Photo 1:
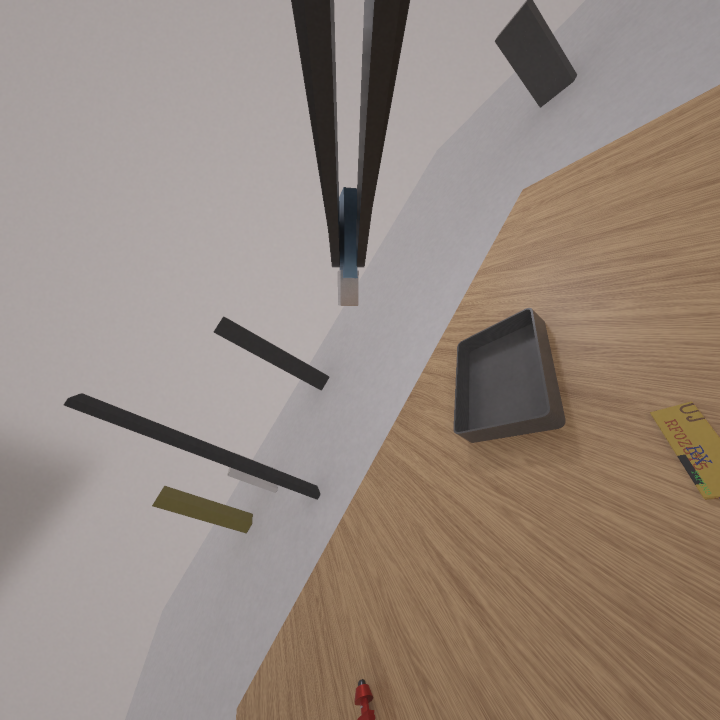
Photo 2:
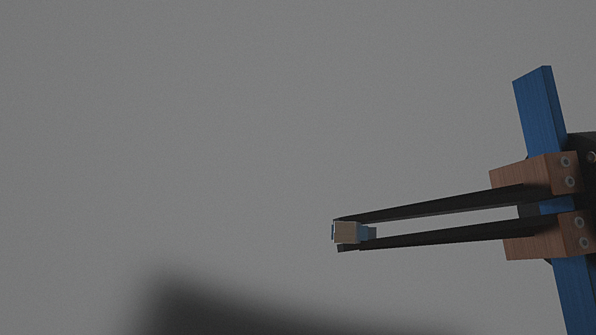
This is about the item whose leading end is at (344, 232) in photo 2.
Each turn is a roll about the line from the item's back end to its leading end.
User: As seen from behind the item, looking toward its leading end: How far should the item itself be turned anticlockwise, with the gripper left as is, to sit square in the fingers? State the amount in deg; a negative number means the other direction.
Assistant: -10
